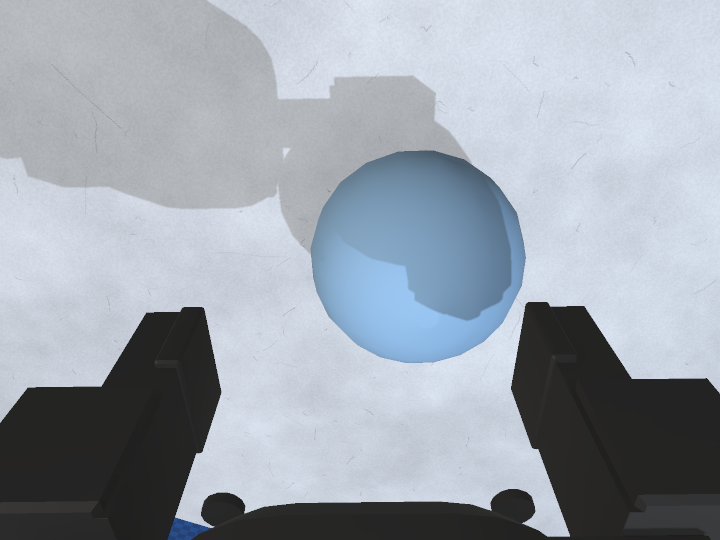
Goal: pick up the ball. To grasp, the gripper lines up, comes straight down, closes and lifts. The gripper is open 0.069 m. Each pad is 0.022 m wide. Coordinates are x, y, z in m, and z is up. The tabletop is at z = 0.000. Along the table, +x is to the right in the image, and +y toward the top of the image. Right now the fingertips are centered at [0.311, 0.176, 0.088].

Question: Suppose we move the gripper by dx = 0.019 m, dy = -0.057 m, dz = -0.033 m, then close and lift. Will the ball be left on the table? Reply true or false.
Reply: true
